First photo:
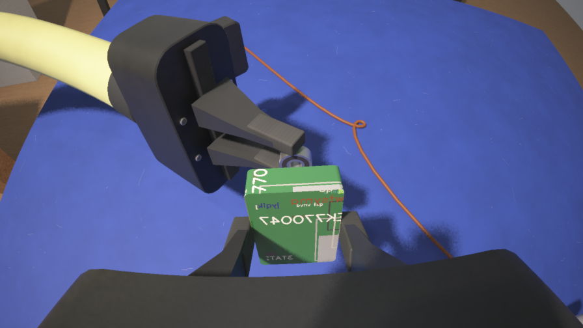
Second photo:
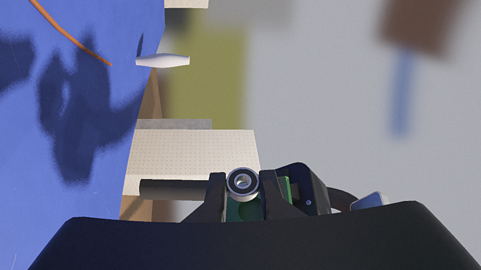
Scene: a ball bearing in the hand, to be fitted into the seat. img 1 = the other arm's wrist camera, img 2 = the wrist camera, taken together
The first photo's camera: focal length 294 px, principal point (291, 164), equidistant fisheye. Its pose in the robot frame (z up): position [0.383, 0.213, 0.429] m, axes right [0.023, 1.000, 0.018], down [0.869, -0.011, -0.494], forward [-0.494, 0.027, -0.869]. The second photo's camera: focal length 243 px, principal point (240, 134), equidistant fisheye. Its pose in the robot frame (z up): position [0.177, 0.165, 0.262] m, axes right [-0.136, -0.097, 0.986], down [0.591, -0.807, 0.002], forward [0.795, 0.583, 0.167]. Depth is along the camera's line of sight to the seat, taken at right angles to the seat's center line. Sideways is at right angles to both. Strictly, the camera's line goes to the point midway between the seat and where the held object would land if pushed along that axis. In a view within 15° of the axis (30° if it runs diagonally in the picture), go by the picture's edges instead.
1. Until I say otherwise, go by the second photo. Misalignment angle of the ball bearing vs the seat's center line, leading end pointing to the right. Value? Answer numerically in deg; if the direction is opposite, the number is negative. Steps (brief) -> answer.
Leading end at (243, 187)
10 mm back along its center line: (242, 178)
If it were straight, that would be at (239, 180)
The difference has a component of 3.4 px to the right
At about 1.87 px/mm, that's 3.4 / 1.87 = 1.8 mm
Its back end leans asin(1.8 / 10) = 10° that way, so its leading end points to the left
Final answer: -10
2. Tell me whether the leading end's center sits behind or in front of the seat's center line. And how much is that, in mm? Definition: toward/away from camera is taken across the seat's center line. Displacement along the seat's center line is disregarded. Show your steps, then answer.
The second photo: leading end at (243, 187), seat at (251, 209)
The first photo: leading end at (295, 165), seat at (288, 207)
Let g be the gap along the axis, d the offset away from the second photo's camera, and s the offset to the right in the second photo
s ≈ 1.9 mm
In the second photo it looks 13.8 mm out along the axis: 0.33 g + 0.94 d - 0.02 s = 13.8
In the first photo it looks 23.4 mm out along the axis: 0.76 g - 0.24 d + 0.61 s = 23.4
Solving: g = 30.5 mm, d = 4.0 mm
Final answer: 4.0 mm behind
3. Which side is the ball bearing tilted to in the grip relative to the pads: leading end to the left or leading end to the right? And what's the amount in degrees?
0°
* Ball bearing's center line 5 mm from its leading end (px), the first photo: (295, 158)
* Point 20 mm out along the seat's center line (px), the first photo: (288, 178)
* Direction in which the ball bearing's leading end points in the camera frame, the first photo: [-0.03, 0.78, -0.63]
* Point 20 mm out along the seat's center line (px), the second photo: (246, 200)
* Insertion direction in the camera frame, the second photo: [0.20, 0.56, 0.81]
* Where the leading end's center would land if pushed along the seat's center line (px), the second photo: (251, 203)
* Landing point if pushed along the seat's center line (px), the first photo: (298, 206)
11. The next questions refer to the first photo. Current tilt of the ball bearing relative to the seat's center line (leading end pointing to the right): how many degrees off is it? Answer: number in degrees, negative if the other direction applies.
-3
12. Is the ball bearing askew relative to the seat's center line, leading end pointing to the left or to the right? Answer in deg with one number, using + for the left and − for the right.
3
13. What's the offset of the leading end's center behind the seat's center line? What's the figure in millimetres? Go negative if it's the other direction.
-0.3
